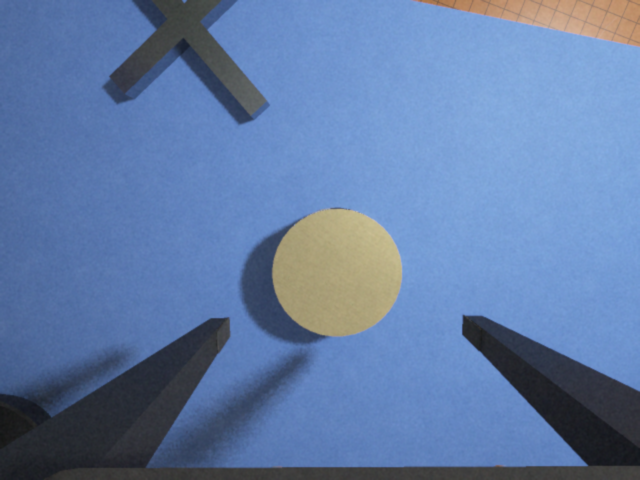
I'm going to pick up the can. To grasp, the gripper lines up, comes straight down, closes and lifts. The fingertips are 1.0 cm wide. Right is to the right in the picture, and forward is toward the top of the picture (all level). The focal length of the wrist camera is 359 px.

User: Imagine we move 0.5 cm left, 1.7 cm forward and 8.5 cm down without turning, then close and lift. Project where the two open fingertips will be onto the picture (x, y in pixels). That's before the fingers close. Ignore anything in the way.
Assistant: [253, 259] and [408, 257]

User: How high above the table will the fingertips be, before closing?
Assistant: 2.1 cm

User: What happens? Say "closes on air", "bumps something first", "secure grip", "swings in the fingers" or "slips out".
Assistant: secure grip
